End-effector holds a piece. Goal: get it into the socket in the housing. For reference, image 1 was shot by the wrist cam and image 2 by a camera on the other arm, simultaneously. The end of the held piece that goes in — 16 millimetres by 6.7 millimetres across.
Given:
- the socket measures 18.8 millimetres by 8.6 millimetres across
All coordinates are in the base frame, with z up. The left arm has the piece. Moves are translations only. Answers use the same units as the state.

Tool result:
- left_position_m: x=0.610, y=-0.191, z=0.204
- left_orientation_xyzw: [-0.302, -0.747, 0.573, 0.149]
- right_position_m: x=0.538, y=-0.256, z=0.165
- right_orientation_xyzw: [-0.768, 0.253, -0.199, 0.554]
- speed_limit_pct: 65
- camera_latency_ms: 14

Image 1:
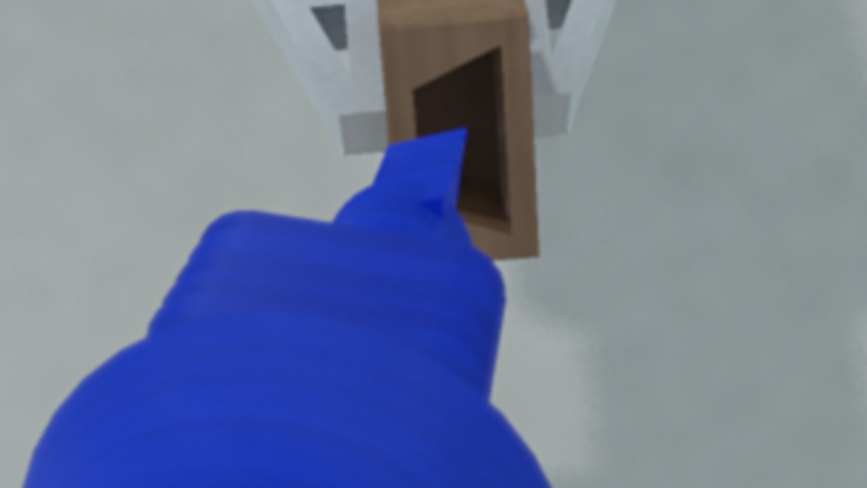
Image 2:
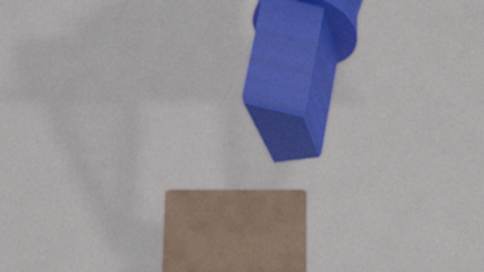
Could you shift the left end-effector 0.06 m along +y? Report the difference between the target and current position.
x=0.000, y=0.060, z=0.000
